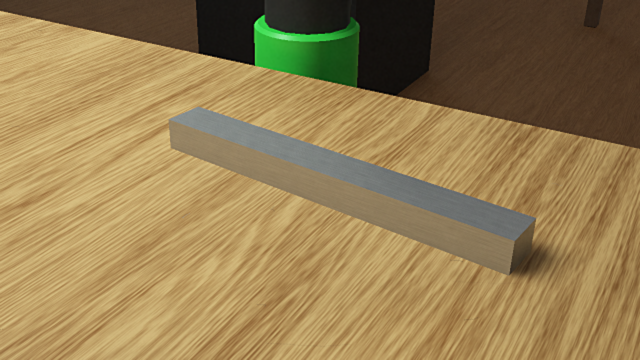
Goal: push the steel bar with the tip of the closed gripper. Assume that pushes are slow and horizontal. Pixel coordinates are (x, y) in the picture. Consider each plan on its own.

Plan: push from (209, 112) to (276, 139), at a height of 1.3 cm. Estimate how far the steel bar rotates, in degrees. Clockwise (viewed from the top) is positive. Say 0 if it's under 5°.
0

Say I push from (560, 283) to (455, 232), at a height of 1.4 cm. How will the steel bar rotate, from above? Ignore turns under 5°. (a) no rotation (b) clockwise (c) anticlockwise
a

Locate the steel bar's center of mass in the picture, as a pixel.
(330, 178)

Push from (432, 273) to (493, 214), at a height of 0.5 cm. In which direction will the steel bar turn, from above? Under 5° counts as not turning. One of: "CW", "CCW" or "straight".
CCW

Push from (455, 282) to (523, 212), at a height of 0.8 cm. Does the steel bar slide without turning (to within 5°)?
No

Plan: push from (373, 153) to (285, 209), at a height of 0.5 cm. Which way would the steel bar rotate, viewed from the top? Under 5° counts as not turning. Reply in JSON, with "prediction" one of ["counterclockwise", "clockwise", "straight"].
{"prediction": "counterclockwise"}

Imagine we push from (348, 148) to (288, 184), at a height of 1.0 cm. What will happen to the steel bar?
It slides, and turns counterclockwise by about 20° (seen from above).

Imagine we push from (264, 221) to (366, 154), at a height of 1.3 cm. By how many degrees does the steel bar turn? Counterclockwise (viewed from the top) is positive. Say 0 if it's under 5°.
25

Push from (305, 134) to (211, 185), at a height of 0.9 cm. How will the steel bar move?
It slides, and turns counterclockwise by about 30° (seen from above).
